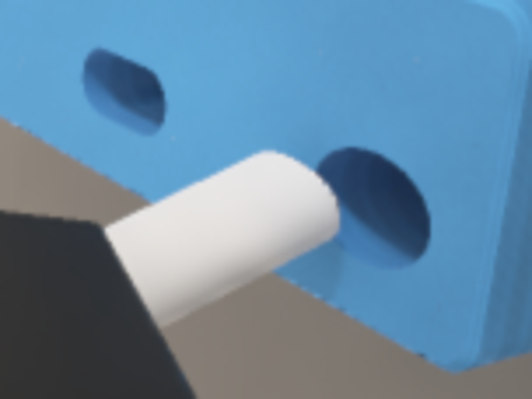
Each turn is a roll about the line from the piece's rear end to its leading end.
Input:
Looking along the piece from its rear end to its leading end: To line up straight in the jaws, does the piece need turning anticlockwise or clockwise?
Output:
clockwise

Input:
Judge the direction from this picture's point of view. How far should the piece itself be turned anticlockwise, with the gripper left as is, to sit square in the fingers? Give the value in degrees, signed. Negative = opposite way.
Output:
-17
